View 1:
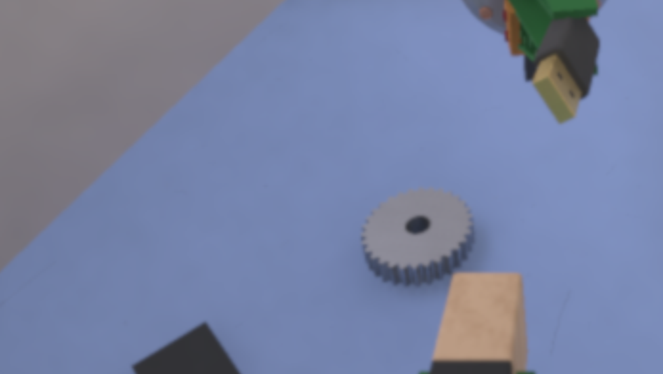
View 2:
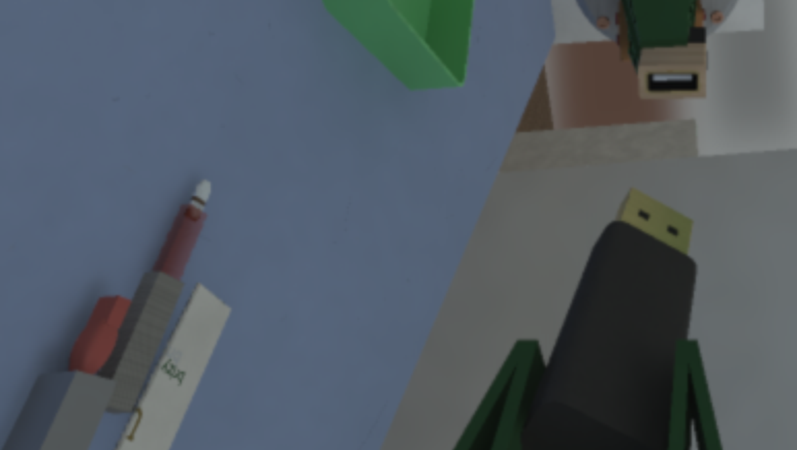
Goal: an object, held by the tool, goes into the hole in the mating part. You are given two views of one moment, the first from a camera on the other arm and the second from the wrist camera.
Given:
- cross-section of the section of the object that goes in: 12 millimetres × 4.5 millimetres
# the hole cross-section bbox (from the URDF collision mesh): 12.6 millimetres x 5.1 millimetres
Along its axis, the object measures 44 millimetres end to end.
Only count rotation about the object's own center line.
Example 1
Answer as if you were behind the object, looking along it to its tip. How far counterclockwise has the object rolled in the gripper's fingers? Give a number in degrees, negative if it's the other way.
-31
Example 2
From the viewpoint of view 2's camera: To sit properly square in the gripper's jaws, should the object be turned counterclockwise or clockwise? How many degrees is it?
counterclockwise, 31°
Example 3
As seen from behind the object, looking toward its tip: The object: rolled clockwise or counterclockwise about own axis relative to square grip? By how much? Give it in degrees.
clockwise, 31°
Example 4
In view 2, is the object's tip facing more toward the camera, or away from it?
away
